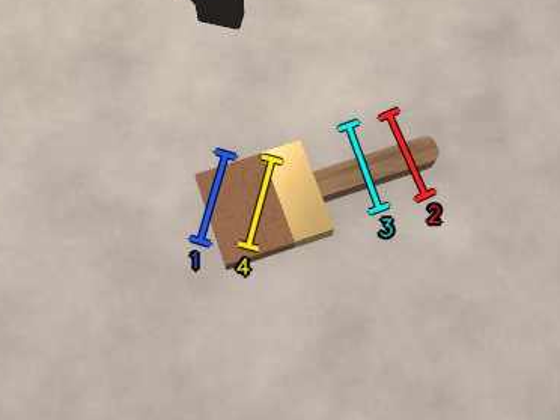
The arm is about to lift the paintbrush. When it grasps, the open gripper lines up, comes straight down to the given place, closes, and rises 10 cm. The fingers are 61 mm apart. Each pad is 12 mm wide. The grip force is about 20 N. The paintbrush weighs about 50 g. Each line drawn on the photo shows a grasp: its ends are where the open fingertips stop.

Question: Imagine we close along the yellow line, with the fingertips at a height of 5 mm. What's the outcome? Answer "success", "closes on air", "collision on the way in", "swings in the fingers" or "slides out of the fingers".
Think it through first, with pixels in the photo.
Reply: Open fingertips: [248, 246] and [272, 159]
Way in: a finger hits the paintbrush at [282, 154].
Answer: collision on the way in
